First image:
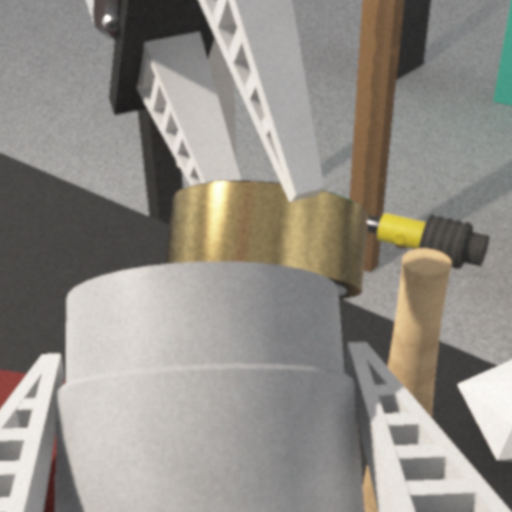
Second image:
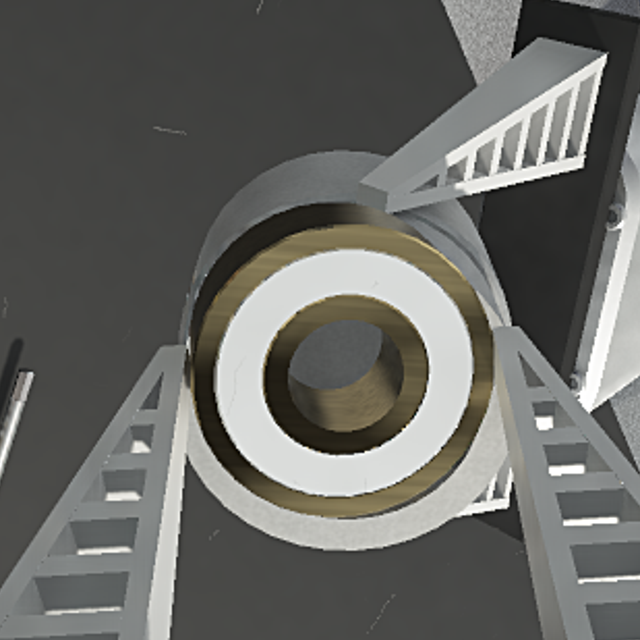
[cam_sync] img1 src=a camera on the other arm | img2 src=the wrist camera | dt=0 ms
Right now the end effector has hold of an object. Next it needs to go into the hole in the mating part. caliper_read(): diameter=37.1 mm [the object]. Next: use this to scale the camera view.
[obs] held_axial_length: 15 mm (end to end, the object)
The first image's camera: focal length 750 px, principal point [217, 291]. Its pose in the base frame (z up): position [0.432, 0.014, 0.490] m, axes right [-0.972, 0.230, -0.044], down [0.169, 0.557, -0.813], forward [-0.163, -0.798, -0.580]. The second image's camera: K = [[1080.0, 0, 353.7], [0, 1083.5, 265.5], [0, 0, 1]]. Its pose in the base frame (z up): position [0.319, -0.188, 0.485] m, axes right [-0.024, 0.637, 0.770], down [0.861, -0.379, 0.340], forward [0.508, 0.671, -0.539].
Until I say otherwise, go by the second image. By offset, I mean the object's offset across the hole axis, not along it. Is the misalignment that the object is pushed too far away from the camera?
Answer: No

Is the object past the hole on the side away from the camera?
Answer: No

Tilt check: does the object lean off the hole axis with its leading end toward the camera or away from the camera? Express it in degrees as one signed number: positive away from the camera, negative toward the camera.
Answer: 7.1

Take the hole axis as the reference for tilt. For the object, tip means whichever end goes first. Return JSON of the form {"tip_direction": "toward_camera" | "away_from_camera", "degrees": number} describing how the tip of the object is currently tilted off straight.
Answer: {"tip_direction": "away_from_camera", "degrees": 7.1}

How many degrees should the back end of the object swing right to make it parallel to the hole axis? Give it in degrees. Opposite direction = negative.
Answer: -7.7

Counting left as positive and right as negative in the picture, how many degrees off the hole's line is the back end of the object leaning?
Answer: -7.7°

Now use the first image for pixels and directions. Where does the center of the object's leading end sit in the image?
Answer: [262, 284]

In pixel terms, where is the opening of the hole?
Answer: [202, 299]

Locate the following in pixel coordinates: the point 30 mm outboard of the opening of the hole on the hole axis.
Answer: [197, 147]

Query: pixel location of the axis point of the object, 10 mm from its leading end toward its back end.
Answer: [267, 232]

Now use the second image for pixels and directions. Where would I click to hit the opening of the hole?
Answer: [348, 404]

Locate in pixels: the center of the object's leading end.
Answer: [329, 339]

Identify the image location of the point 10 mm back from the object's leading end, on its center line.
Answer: [340, 363]

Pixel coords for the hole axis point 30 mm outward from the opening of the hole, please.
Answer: [355, 531]

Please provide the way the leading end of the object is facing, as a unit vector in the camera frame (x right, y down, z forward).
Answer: [-0.16, -0.23, 0.96]

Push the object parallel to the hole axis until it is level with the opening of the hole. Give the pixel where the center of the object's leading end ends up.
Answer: [329, 328]

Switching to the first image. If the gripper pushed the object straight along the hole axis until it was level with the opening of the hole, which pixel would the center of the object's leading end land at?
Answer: [263, 302]

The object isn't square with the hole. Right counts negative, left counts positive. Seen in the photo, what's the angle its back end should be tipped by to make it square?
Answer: 8.4°

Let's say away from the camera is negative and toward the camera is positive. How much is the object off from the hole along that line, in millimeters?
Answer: -4.5 mm

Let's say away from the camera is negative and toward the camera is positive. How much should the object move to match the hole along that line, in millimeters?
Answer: +4.5 mm

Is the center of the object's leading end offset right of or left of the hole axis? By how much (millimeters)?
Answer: Right, 11.1 mm

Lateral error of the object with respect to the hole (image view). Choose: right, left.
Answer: Right
